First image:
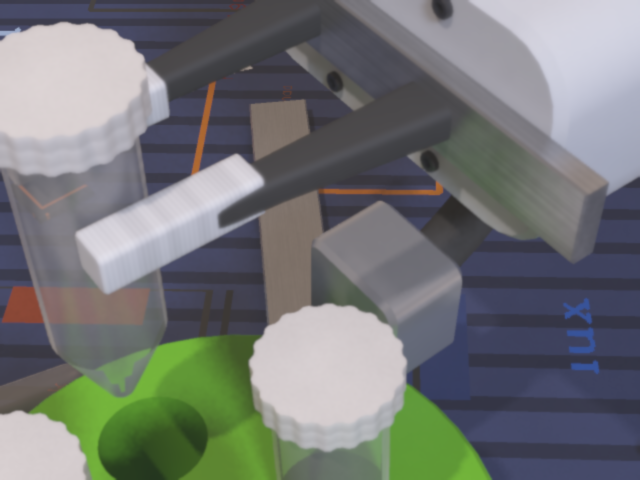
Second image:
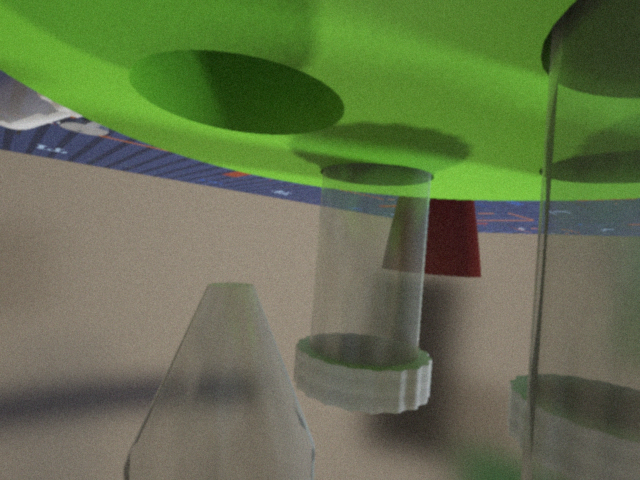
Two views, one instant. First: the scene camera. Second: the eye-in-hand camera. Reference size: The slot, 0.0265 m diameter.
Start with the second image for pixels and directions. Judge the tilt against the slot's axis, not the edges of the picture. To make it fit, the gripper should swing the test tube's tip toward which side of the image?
Right

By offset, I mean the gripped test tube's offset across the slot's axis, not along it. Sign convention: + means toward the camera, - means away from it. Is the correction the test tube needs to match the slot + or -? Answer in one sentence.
The correction is +.

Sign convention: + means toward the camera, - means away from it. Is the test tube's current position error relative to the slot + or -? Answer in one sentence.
The error is -.
